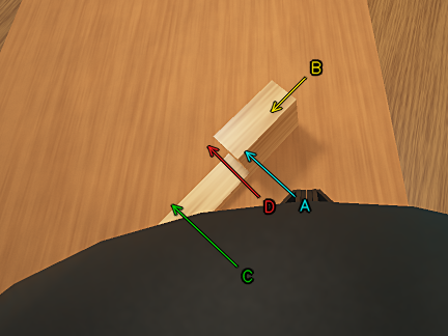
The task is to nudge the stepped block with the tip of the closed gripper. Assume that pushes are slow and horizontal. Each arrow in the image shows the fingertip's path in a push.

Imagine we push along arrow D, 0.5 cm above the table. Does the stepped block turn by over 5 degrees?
Yes.
